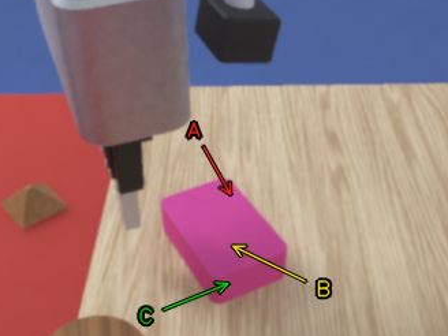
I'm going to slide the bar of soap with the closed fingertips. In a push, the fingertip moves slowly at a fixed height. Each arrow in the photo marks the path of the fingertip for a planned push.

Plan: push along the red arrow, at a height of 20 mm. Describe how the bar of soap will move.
It slides, and turns clockwise by about 5° (seen from above).
